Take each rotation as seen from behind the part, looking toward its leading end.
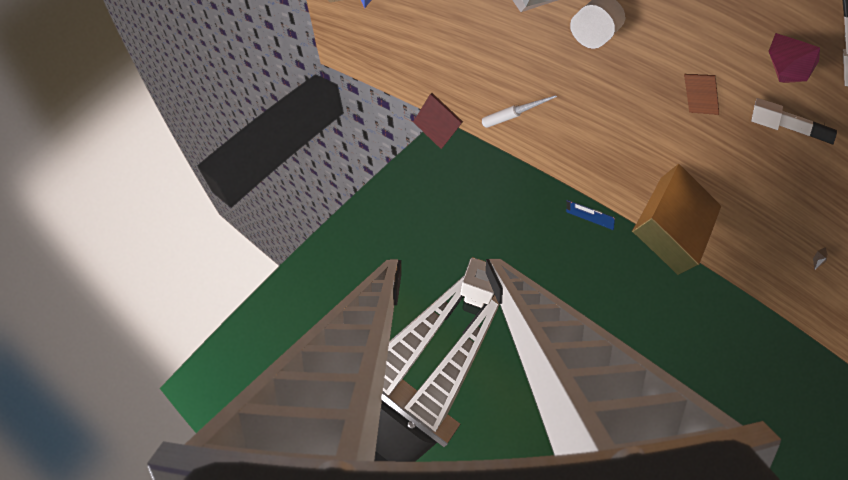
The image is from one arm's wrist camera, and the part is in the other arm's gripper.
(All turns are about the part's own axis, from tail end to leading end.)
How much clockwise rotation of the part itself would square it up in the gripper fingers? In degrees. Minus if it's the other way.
-17.4

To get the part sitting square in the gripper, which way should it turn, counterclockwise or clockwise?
counterclockwise

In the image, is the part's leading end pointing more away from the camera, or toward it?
toward
